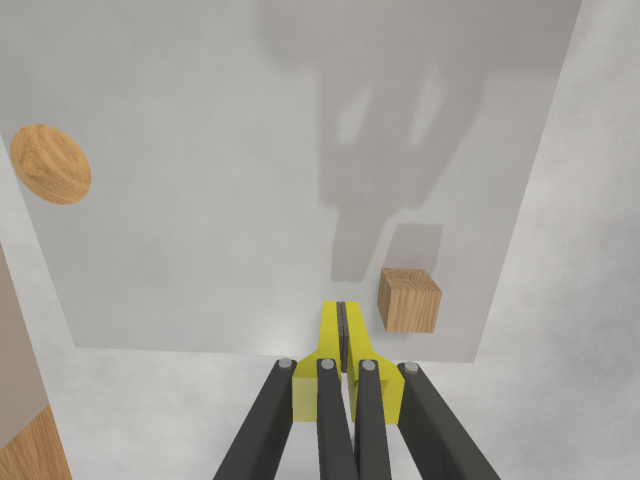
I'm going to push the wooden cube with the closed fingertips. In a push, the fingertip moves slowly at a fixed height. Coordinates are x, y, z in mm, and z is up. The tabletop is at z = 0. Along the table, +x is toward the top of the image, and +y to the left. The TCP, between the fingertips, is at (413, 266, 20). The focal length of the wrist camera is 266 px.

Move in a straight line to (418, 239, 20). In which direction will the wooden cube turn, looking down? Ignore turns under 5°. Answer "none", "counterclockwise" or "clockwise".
none

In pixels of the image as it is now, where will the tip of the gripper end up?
(391, 310)
